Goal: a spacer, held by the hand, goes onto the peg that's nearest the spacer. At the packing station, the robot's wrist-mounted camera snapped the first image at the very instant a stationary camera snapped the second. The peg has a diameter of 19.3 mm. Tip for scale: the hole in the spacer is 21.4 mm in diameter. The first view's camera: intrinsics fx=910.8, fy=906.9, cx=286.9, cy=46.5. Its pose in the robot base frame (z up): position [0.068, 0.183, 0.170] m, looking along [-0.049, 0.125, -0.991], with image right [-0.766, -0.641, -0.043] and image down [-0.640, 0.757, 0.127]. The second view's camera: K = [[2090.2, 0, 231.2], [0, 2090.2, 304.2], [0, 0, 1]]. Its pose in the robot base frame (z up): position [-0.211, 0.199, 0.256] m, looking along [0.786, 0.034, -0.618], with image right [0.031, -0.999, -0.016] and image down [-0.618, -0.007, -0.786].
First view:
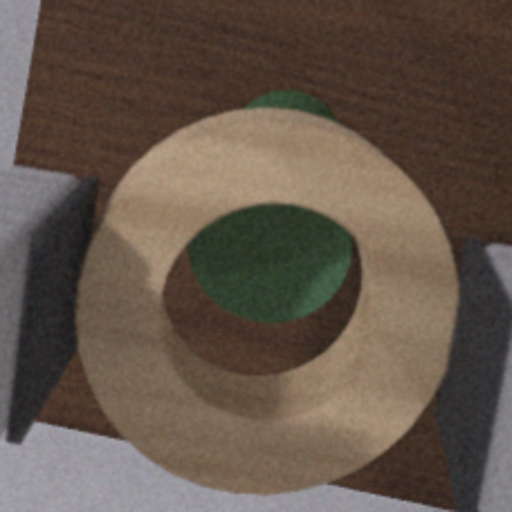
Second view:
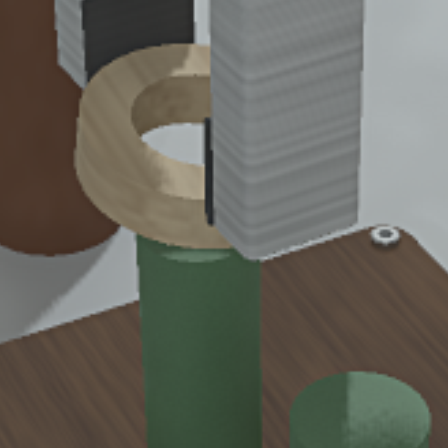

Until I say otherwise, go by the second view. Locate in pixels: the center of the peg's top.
(197, 224)
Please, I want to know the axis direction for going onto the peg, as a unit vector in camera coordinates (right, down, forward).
[0.02, 0.79, 0.62]
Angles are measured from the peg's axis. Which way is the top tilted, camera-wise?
Toward the camera.
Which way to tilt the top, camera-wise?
Away from the camera.
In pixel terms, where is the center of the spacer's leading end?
(195, 168)
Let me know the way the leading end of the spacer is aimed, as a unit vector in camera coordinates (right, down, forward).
[-0.12, 0.72, 0.69]
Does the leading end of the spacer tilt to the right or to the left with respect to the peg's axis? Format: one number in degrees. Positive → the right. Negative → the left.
-7
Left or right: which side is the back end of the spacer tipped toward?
Right
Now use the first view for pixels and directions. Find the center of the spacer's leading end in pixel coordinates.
(263, 278)
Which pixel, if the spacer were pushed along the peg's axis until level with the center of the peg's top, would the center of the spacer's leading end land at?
(269, 244)
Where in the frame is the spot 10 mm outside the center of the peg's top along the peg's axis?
(263, 277)
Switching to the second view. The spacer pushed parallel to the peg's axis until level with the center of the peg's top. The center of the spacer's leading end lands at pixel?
(197, 224)
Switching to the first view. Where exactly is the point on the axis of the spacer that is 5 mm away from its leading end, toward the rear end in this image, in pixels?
(267, 295)
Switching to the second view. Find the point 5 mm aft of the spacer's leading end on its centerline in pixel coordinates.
(199, 142)
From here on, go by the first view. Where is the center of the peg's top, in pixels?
(269, 244)
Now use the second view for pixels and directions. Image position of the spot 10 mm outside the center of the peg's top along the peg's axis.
(195, 170)
